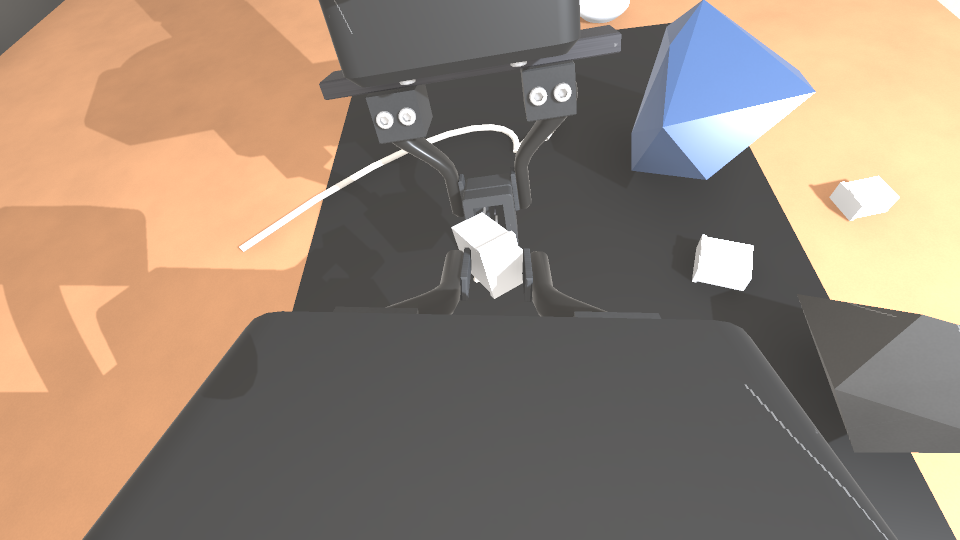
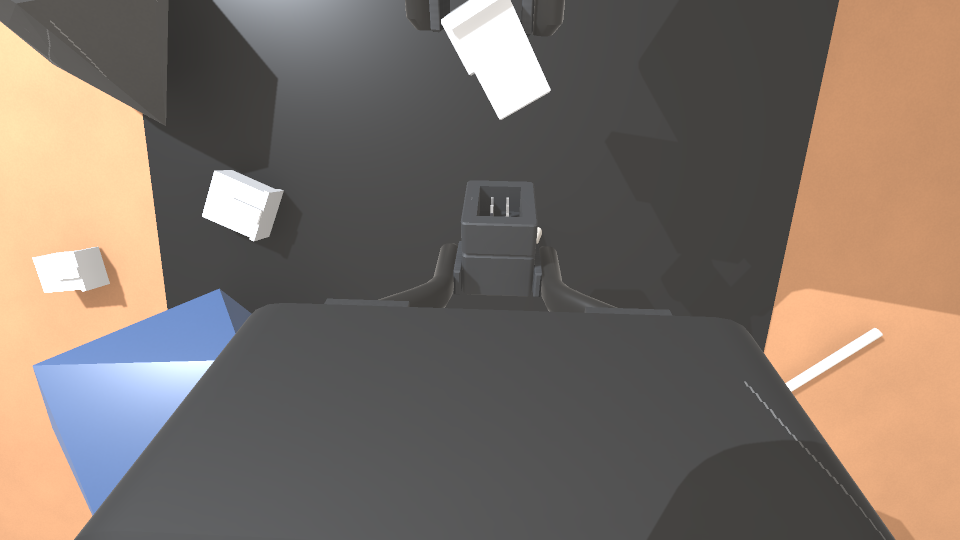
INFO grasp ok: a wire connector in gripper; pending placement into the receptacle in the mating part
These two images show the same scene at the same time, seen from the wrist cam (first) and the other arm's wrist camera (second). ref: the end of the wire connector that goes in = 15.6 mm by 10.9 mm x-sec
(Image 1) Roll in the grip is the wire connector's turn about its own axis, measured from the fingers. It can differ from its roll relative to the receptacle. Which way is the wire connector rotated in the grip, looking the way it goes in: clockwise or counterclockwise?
counterclockwise
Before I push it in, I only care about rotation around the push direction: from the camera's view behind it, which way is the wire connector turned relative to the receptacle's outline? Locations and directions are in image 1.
Counterclockwise
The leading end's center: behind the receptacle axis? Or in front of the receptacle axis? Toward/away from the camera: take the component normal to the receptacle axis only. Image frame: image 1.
In front
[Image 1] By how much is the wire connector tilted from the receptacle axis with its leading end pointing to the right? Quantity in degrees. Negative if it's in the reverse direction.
-29
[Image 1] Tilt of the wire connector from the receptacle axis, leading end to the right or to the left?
Left
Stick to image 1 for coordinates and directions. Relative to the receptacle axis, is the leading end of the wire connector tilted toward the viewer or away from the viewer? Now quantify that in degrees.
Away, 5°
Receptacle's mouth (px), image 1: (491, 225)
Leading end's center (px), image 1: (473, 240)
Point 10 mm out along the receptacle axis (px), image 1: (490, 238)
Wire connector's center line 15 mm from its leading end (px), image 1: (495, 259)
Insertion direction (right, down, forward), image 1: [0.03, -0.52, 0.85]
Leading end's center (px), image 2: (520, 97)
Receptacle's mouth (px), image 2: (500, 200)
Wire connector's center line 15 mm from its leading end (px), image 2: (485, 25)
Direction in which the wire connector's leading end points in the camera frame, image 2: [0.48, 0.73, 0.48]
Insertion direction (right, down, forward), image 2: [-0.01, 0.80, 0.60]
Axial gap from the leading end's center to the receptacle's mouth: 29.5 mm
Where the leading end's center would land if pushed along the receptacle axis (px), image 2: (514, 221)
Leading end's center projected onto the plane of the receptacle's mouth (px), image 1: (477, 202)
